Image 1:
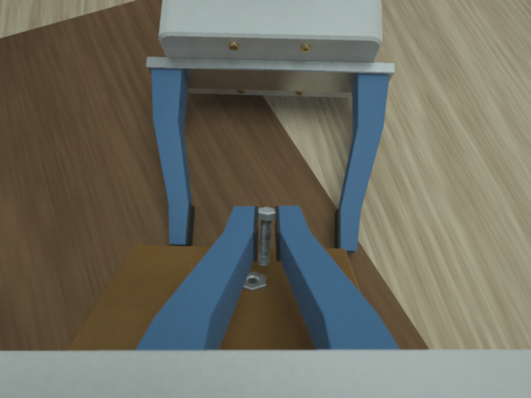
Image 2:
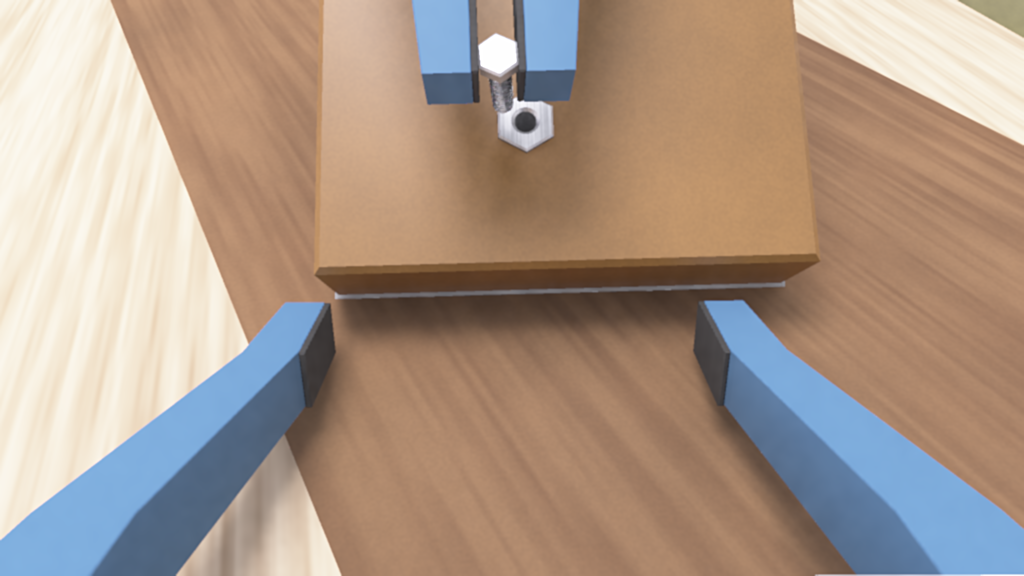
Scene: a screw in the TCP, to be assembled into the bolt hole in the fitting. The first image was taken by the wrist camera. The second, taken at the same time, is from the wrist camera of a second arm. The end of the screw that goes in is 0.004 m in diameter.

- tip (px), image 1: (263, 263)
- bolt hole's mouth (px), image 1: (252, 279)
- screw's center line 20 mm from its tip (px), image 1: (266, 213)
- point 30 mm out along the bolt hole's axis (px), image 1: (252, 207)
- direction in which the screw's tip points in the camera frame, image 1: [-0.05, 0.95, 0.32]
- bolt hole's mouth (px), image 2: (525, 120)
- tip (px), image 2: (503, 103)
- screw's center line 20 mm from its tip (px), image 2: (498, 57)
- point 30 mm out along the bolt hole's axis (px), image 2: (530, 43)
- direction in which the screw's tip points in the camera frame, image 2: [0.03, 0.12, 0.99]
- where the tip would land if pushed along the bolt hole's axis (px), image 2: (503, 119)
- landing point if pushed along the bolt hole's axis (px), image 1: (263, 280)

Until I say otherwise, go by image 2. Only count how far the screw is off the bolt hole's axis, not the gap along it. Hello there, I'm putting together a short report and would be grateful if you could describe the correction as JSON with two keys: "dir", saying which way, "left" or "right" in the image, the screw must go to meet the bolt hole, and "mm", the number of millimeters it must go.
{"dir": "right", "mm": 4.3}

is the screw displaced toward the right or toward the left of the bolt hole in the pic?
toward the left

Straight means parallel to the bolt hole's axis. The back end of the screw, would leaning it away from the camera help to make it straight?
Yes

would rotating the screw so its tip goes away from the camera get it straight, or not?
no
